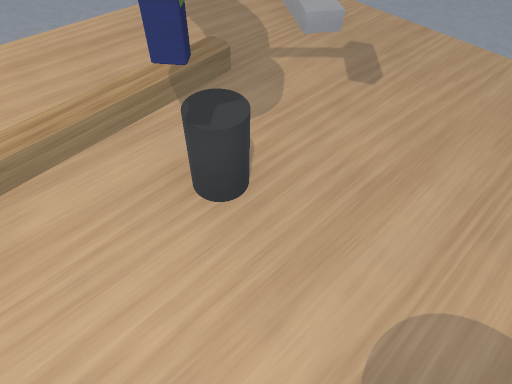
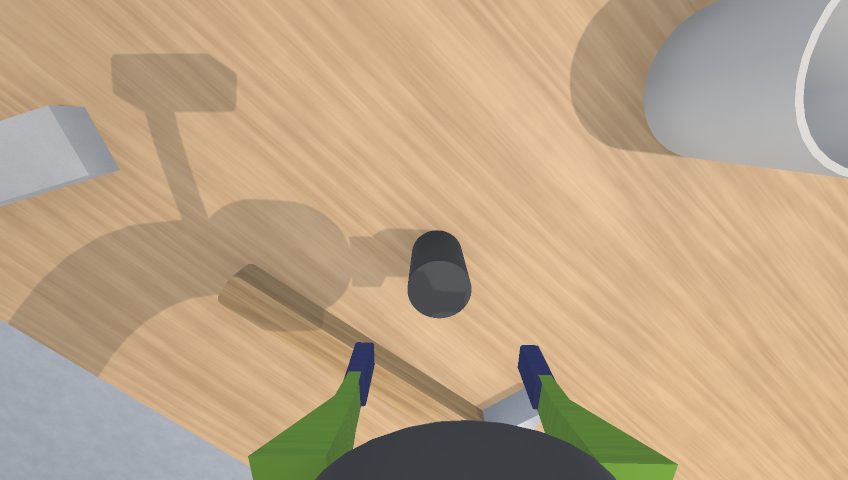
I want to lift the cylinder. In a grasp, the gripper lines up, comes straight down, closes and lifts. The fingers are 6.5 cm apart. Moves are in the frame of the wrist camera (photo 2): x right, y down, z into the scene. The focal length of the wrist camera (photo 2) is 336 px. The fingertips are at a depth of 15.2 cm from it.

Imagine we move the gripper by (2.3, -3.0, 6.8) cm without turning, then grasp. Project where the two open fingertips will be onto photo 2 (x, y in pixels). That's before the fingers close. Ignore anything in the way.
(425, 273) and (524, 274)

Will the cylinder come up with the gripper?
No.

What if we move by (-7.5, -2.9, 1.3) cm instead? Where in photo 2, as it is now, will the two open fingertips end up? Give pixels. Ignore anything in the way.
(225, 285) and (357, 288)

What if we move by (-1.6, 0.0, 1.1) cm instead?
(345, 346) and (479, 348)
